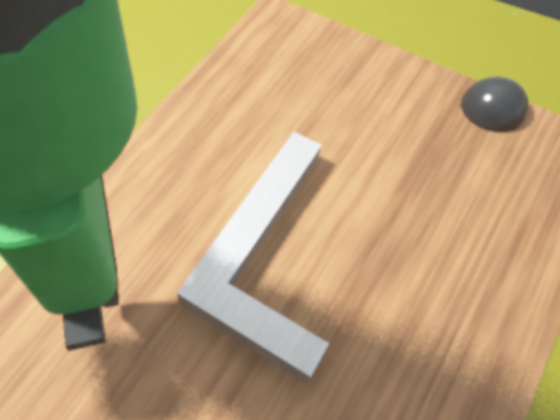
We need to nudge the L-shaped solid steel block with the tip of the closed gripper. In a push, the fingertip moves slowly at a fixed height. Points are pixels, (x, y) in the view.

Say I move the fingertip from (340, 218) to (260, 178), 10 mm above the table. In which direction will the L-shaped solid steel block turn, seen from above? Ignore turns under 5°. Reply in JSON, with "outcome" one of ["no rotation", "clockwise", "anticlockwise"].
{"outcome": "anticlockwise"}
